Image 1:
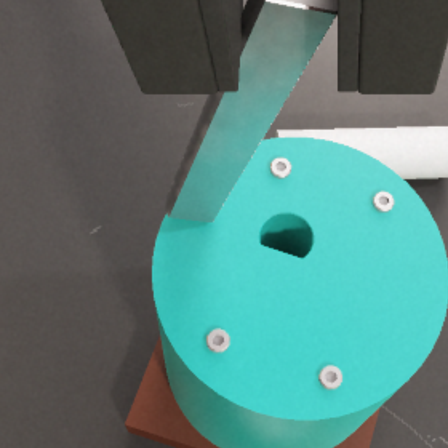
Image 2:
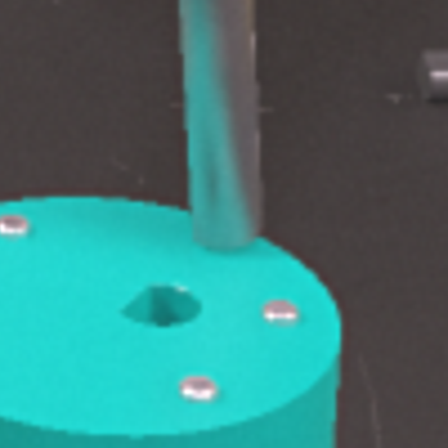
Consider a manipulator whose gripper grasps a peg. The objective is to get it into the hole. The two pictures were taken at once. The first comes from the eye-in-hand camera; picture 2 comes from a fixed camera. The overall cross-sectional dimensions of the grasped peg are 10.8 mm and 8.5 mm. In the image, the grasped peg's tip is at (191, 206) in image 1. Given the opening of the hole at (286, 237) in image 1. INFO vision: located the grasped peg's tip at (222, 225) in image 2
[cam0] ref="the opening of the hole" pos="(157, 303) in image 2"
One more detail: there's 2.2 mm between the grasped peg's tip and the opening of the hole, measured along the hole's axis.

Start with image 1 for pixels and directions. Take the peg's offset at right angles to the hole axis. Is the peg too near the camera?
No
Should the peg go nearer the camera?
Yes
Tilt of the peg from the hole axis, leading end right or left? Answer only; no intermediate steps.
Left
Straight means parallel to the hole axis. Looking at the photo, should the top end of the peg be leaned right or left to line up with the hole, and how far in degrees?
Left, 10.3°
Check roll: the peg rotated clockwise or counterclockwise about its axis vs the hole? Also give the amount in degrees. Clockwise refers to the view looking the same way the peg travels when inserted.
Counterclockwise, 16.3°
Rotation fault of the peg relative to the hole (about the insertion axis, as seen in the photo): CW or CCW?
CCW
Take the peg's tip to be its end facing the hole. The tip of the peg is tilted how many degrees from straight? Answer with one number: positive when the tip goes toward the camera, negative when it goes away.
-2.6°
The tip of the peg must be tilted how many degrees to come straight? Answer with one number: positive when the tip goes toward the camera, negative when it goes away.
+2.6°
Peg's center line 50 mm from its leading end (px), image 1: (245, 98)
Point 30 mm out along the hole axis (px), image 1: (302, 175)
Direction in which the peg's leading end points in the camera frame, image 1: [-0.31, 0.31, 0.90]
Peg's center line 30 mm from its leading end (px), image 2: (212, 45)
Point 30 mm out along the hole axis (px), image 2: (166, 99)
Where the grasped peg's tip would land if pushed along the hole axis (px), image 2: (221, 239)
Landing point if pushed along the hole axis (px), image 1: (191, 210)
